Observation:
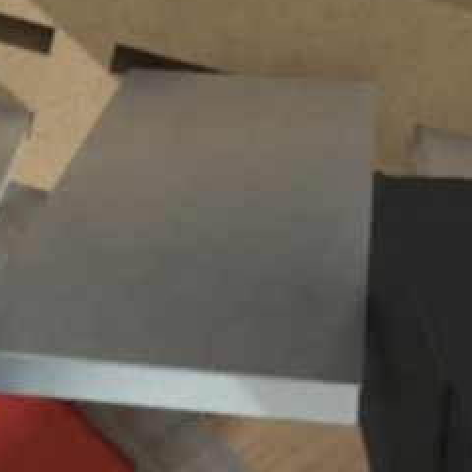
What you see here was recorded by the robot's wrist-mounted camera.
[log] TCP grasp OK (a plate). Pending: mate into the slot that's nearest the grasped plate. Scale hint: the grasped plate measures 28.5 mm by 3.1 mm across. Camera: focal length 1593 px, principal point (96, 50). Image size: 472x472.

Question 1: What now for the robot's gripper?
Tilt the plate's tail end 5° right, pivoting on its tip. Roll it 13° clockwise, as seen from its tail end. Shift the plate 2.2 mm left and 0.6 mm away from the camera. Then guide it straight in.
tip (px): (251, 88)
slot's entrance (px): (232, 89)
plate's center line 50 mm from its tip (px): (199, 241)
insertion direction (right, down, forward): [0.09, -0.27, 0.96]
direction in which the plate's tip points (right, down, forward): [0.18, -0.24, 0.95]
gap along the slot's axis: 1.4 mm
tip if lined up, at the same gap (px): (231, 92)
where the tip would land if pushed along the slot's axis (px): (251, 84)
